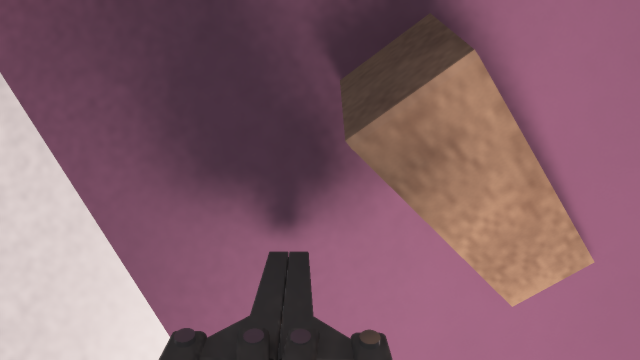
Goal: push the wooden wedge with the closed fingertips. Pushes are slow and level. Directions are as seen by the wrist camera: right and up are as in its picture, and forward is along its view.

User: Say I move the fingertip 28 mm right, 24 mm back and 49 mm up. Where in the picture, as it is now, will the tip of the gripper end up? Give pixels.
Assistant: (395, 96)

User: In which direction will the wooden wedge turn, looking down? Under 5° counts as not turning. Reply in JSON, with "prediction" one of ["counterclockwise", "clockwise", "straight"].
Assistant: {"prediction": "clockwise"}
